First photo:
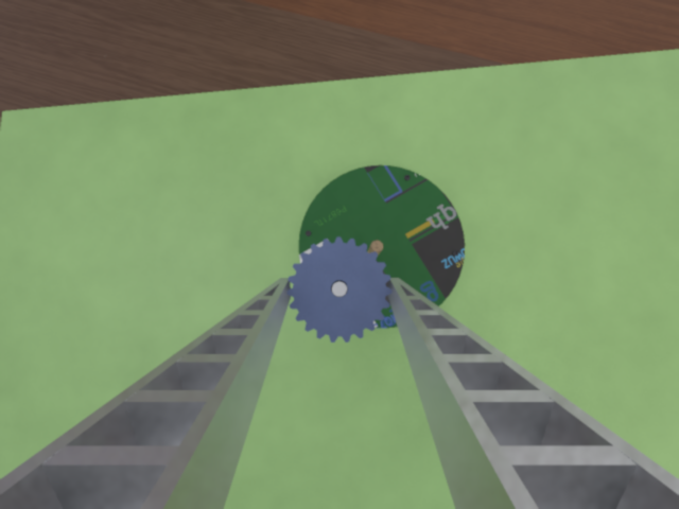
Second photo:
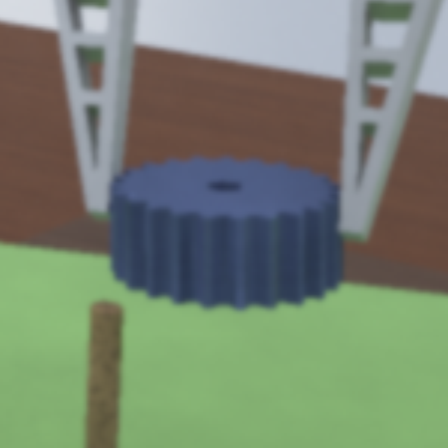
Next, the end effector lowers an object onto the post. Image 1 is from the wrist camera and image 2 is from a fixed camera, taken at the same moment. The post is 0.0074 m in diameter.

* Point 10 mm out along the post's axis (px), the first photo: [378, 243]
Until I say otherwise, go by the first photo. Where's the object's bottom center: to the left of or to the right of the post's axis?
Left
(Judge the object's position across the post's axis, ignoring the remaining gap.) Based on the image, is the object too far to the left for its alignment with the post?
Yes
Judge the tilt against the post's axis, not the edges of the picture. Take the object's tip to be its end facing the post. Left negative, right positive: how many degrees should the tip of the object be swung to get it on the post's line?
3°
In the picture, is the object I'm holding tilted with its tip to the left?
Yes
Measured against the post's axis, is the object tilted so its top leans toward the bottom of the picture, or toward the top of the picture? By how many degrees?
Up, 1 deg
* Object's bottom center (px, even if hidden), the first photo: [339, 289]
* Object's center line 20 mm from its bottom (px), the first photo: [339, 288]
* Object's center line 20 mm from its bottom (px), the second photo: [225, 188]
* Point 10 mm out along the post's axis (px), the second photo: [108, 261]
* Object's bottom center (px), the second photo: [225, 273]
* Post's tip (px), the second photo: [107, 305]
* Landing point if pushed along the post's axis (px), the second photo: [224, 286]
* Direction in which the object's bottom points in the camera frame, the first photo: [0.00, 0.14, 0.99]
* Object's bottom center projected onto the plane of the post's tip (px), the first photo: [339, 289]
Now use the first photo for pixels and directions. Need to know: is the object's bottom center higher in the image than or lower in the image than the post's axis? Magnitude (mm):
Lower, 25.1 mm
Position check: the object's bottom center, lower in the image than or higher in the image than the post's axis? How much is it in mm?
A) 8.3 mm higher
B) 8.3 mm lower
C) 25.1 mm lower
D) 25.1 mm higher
C
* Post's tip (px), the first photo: [376, 246]
